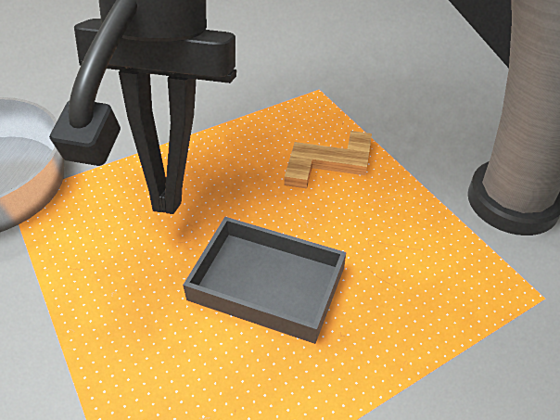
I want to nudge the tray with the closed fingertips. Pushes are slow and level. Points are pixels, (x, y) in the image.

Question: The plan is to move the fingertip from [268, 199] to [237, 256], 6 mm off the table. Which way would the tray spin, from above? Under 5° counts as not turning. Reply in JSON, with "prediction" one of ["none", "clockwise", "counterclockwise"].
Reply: {"prediction": "counterclockwise"}
